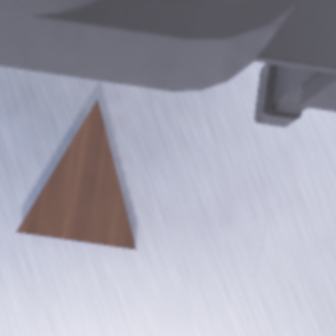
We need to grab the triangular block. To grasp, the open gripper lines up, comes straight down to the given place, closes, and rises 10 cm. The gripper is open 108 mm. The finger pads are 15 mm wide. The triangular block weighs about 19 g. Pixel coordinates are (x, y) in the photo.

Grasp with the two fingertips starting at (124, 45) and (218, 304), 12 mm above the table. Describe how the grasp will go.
The fingers miss it, and close on air.
